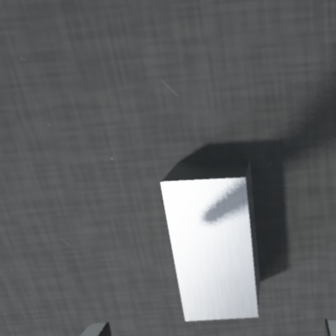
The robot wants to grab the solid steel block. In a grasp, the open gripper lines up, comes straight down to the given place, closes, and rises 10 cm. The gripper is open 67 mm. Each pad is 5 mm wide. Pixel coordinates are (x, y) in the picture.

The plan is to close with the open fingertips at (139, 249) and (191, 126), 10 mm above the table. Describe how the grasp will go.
It slips out as the fingers close.
